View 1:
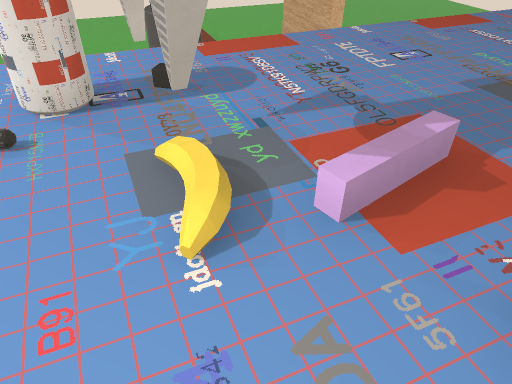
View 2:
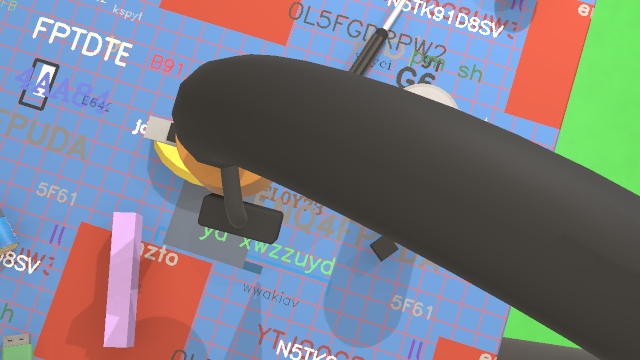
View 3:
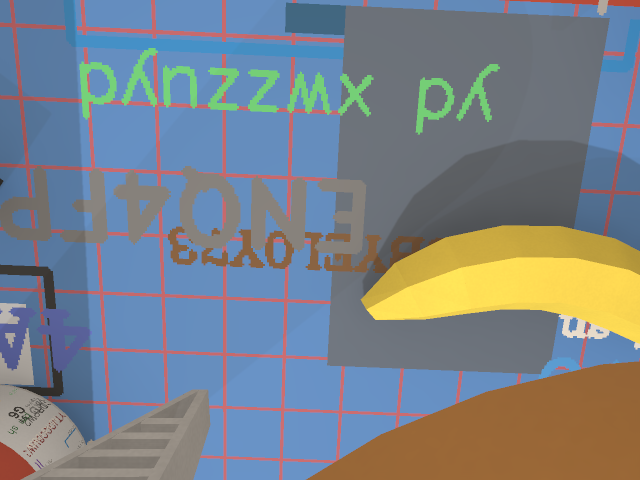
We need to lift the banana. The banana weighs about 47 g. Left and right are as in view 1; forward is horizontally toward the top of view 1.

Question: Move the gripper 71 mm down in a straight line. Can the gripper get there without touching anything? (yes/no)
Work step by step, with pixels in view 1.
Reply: Path of the gripper's tip: (156, 60) to (169, 155)
Height above the table: 75 mm to 4 mm
After 50 mm, a finger hits the banana at (193, 163).
Answer: no
